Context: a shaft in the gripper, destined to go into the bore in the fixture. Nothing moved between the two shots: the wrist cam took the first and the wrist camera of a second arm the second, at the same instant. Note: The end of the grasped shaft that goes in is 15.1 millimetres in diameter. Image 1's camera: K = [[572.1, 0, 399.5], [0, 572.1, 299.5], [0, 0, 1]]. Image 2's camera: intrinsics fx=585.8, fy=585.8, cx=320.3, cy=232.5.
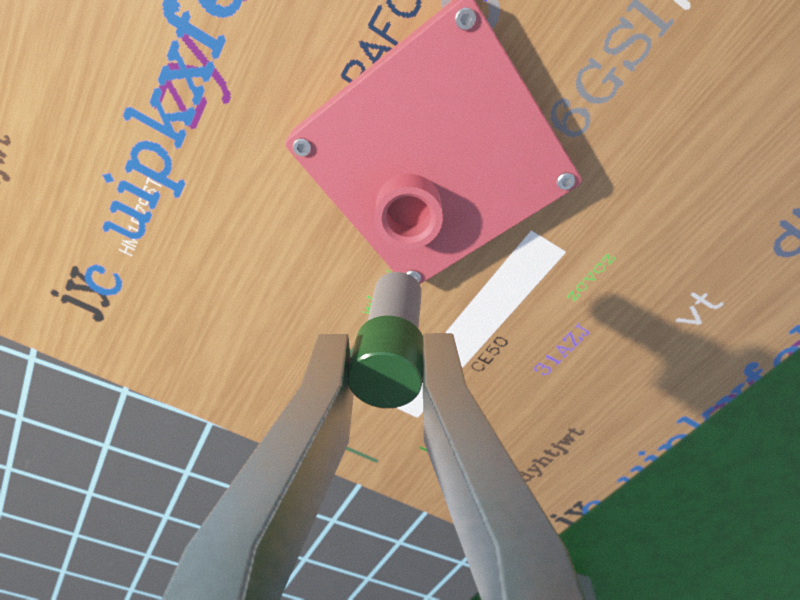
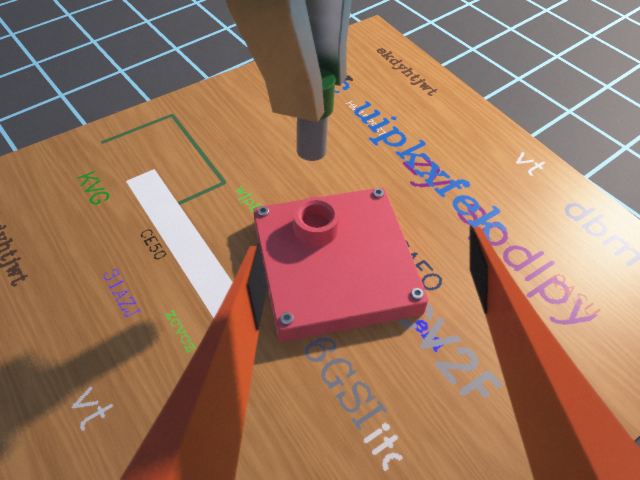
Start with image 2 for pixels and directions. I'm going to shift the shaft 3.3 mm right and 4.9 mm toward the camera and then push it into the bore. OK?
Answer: Not yet. Tilt the shaft's tail end 4° toward the camera, pivoting on its tip. Then make that move, and guide it straight in.
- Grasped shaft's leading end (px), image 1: [398, 291]
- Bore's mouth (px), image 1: [408, 218]
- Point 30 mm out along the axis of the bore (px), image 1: [408, 257]
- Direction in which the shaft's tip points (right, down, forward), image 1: [0.08, -0.56, 0.82]
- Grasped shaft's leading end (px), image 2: [311, 151]
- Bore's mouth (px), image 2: [316, 213]
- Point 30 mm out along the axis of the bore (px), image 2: [317, 176]
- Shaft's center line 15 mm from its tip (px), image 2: [312, 127]
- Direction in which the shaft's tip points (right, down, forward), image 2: [-0.04, 0.66, 0.75]
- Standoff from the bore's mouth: 43.7 mm
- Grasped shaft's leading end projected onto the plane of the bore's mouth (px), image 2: [310, 207]
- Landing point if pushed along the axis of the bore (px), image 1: [400, 230]
